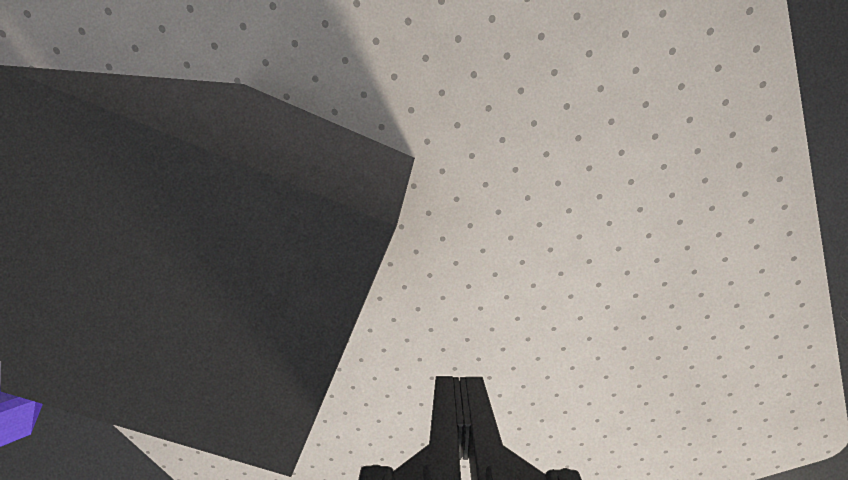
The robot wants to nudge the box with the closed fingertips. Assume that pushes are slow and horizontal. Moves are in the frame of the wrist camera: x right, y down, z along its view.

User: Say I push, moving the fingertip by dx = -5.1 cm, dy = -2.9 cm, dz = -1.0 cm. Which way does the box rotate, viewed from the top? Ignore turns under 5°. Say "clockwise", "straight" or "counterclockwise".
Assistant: straight

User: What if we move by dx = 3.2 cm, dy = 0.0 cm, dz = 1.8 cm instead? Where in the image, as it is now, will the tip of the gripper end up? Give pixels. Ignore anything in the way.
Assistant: (538, 372)

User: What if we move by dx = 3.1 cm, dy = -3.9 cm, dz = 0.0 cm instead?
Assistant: (553, 275)

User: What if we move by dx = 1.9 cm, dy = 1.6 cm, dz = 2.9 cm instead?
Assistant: (497, 401)

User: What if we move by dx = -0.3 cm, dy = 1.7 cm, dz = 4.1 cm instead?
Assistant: (442, 391)

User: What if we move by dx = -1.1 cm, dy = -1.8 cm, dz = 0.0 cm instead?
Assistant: (425, 336)

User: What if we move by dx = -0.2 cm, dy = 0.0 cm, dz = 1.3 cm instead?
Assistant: (449, 376)
